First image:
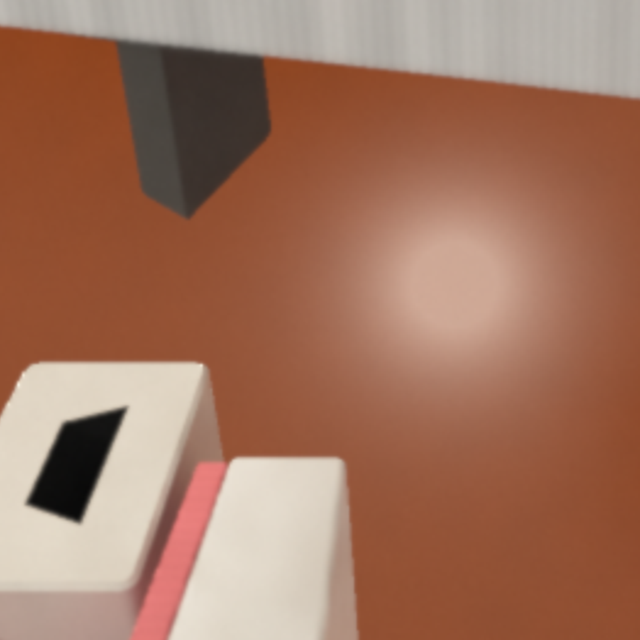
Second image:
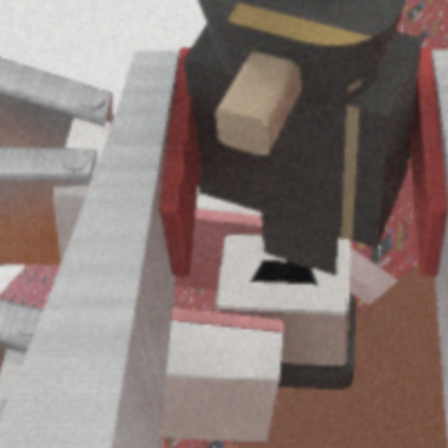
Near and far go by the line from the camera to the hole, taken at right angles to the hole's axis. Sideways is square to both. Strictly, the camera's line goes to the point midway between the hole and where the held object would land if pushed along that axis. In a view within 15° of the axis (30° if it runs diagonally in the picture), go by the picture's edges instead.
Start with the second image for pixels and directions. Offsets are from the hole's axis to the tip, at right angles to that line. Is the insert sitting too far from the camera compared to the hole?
No
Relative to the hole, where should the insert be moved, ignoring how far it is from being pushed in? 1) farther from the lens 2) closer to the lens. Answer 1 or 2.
1
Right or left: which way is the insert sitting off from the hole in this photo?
right
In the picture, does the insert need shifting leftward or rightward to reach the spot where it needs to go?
It needs shifting leftward.
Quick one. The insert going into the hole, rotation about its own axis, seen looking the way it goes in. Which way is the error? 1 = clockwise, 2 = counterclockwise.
1
